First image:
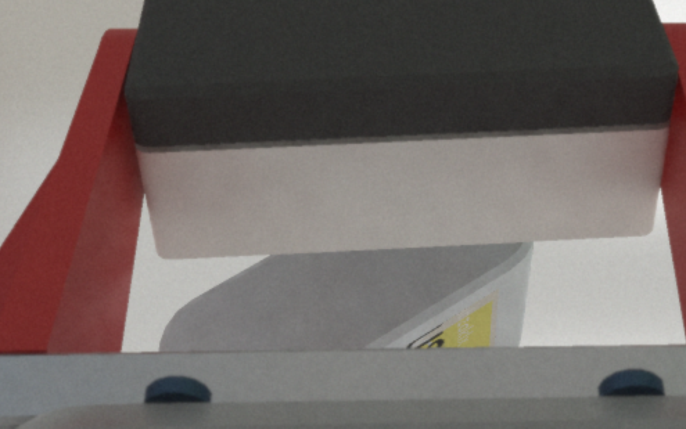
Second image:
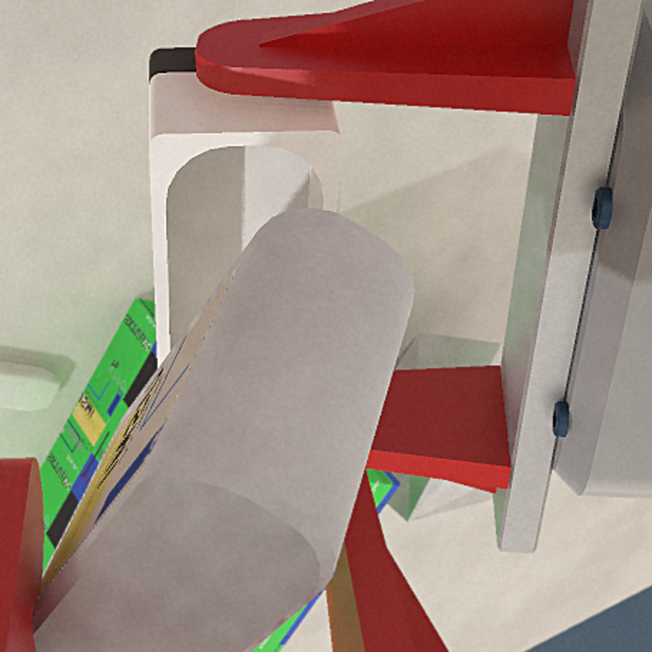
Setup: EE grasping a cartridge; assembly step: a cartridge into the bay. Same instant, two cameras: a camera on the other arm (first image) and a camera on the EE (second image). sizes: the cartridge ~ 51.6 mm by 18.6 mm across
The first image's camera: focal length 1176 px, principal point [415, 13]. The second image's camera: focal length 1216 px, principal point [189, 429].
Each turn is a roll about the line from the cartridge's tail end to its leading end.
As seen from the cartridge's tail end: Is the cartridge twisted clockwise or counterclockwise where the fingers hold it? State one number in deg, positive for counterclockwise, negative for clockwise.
-28
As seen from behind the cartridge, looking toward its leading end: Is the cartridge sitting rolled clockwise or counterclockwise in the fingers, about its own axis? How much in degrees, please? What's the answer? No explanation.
clockwise, 28 degrees
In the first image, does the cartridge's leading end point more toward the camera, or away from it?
toward
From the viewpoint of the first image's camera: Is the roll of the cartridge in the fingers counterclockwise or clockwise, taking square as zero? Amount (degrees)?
counterclockwise, 28 degrees
